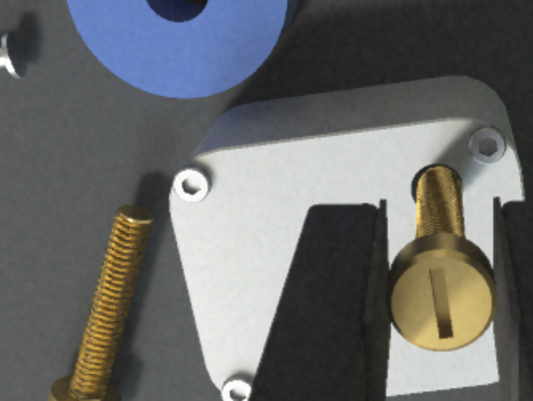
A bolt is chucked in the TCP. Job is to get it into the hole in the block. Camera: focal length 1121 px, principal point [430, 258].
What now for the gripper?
It's lined up and straight, so push it straight in.
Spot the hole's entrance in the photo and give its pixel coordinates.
[437, 188]
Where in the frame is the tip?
[439, 186]
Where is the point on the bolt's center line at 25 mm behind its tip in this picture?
[440, 235]
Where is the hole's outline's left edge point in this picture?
[410, 189]
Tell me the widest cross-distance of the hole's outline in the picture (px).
53
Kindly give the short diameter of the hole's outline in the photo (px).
50
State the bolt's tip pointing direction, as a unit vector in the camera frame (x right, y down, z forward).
[0.00, -0.37, 0.93]
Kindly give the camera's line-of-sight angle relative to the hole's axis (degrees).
18
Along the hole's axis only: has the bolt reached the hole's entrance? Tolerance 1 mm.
Yes
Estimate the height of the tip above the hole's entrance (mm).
0.2
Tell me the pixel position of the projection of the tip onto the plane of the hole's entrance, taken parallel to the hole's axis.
[439, 186]
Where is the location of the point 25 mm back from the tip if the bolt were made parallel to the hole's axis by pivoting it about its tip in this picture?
[440, 235]
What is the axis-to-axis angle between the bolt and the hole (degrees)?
0
